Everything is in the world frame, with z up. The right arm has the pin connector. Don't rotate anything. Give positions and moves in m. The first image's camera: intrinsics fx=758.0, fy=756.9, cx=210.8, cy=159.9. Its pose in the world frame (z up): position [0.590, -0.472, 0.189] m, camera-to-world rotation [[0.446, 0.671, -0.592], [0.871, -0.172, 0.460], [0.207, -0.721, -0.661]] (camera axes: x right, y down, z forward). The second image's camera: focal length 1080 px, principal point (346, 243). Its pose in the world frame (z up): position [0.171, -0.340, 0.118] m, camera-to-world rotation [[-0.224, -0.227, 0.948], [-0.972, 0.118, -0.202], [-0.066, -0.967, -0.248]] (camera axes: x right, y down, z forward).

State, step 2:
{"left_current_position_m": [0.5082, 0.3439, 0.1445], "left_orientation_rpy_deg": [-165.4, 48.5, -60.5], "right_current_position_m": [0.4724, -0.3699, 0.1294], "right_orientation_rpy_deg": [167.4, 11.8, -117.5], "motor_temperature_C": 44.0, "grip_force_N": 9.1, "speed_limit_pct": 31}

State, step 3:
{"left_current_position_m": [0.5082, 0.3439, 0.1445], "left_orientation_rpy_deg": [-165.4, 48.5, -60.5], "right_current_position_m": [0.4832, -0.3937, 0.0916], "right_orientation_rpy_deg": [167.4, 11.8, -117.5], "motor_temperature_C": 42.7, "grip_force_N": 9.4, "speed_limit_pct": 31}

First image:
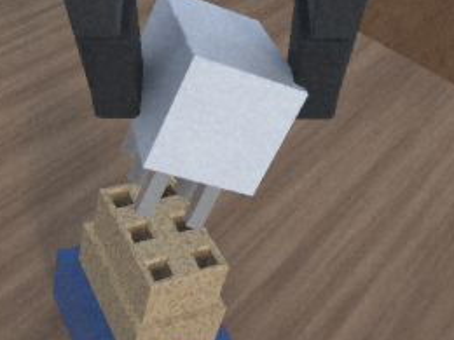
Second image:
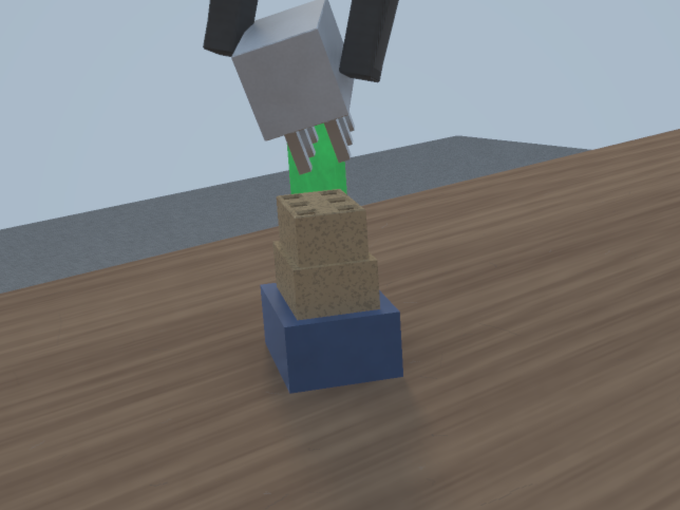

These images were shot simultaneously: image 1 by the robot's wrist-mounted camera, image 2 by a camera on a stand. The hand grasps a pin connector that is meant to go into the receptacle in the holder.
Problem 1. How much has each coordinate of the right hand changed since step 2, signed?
[0.0108, -0.0238, -0.0378]

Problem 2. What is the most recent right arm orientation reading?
[167.4, 11.8, -117.5]

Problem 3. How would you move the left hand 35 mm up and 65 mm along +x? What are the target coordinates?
[0.5732, 0.3439, 0.1795]
